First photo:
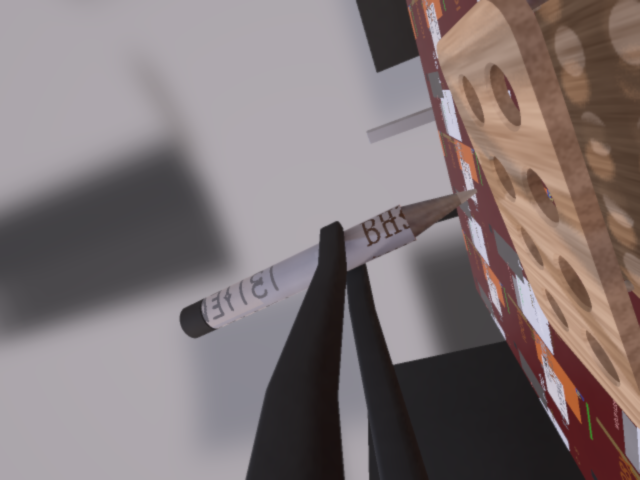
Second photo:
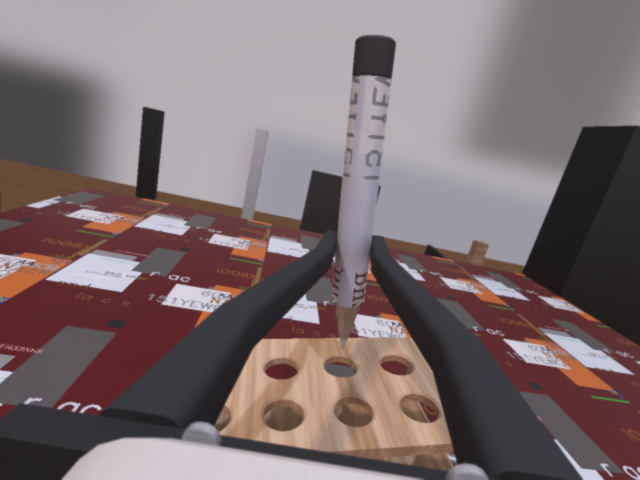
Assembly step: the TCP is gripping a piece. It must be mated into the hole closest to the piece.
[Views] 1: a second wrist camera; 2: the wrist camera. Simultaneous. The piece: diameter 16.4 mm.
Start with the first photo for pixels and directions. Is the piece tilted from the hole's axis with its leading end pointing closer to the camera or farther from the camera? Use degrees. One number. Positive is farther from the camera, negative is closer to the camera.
0
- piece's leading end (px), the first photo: [476, 190]
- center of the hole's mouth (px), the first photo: [502, 178]
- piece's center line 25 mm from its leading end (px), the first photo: [415, 218]
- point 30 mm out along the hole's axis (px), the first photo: [427, 213]
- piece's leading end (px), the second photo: [342, 348]
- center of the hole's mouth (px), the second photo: [340, 364]
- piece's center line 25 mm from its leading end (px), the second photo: [347, 306]
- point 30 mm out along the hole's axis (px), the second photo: [346, 314]
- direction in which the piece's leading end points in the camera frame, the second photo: [-0.08, 0.95, 0.30]
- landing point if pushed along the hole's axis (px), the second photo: [340, 364]
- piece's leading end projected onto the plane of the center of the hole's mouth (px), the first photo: [501, 178]
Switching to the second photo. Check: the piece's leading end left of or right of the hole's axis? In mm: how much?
0.0 mm
